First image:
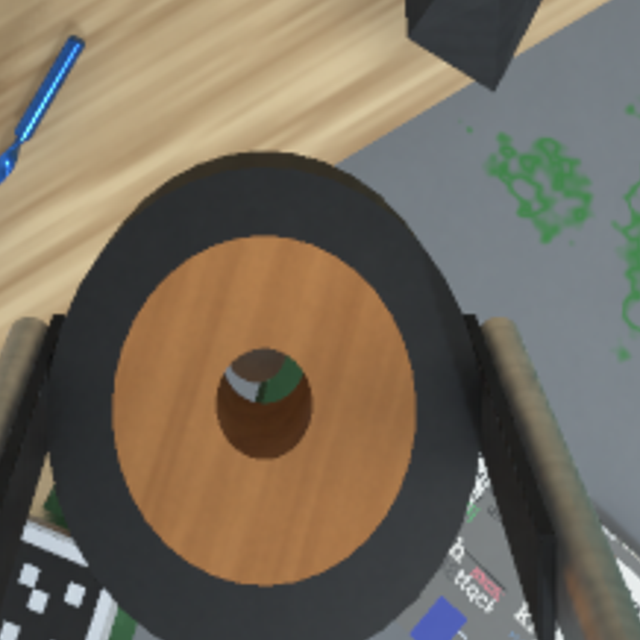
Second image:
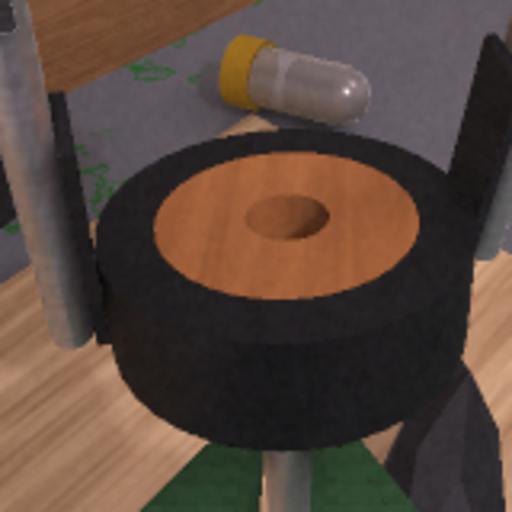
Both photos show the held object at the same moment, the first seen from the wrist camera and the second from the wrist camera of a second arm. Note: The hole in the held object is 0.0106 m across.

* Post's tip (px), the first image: (256, 347)
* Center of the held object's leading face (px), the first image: (264, 354)
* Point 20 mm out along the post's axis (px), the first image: (254, 403)
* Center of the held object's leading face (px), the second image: (291, 319)
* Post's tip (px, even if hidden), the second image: (285, 348)
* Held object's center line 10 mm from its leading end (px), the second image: (289, 260)
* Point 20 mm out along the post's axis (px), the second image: (280, 227)
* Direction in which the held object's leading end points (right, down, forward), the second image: [0.00, 0.84, 0.54]
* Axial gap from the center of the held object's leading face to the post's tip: 4 mm
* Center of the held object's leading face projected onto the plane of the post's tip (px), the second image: (292, 344)
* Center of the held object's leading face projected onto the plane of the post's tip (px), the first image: (264, 343)
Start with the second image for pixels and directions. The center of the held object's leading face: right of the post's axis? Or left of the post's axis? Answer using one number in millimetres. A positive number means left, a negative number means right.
-1
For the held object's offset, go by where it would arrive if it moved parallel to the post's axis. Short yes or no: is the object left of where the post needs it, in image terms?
No
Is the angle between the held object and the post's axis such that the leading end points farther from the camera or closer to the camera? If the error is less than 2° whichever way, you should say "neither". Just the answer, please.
neither
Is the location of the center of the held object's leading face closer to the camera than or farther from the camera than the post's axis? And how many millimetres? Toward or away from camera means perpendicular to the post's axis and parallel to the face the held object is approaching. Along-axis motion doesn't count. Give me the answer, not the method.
1 mm farther
